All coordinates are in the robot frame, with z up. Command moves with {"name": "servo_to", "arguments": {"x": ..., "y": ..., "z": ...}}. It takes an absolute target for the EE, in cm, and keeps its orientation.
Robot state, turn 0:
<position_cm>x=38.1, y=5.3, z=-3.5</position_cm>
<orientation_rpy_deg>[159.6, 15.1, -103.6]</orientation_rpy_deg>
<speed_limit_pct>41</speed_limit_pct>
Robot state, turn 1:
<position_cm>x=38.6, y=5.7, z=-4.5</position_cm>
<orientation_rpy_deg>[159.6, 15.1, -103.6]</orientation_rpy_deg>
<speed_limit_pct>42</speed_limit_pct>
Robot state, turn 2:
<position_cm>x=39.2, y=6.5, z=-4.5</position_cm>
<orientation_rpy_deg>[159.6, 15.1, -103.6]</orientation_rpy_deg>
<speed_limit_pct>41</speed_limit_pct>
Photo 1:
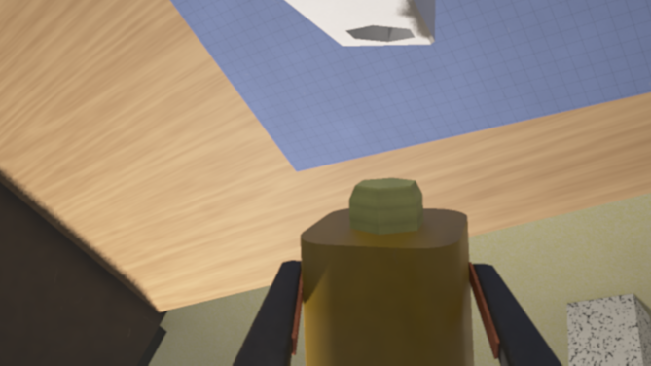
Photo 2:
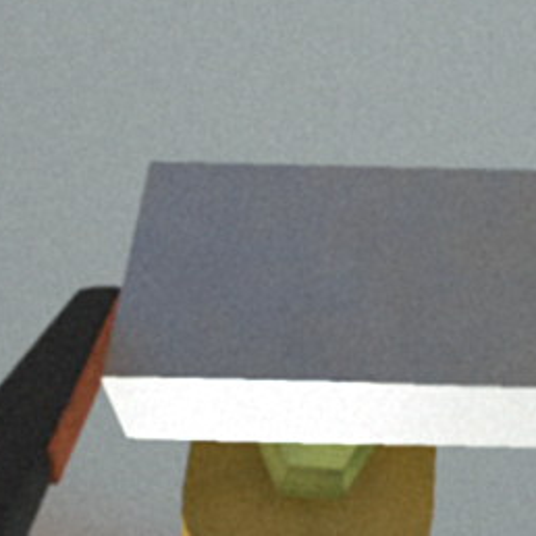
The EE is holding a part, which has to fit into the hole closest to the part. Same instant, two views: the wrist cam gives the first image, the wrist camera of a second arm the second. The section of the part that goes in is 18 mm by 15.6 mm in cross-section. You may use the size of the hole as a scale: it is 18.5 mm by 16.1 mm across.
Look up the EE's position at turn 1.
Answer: x=38.6, y=5.7, z=-4.5
